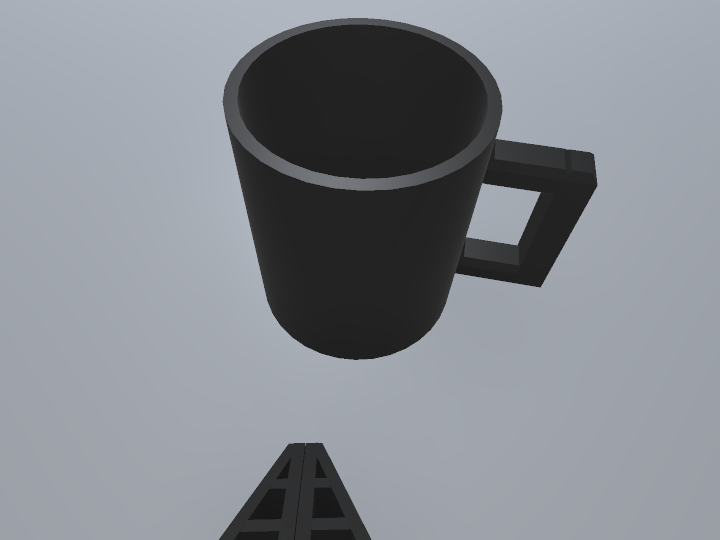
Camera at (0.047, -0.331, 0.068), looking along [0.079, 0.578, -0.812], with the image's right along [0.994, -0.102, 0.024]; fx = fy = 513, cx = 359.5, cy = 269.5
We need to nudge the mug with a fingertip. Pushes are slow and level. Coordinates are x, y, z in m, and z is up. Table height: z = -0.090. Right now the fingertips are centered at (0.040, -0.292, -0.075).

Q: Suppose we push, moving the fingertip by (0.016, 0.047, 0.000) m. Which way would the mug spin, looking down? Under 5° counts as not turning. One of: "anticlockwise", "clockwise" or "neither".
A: neither
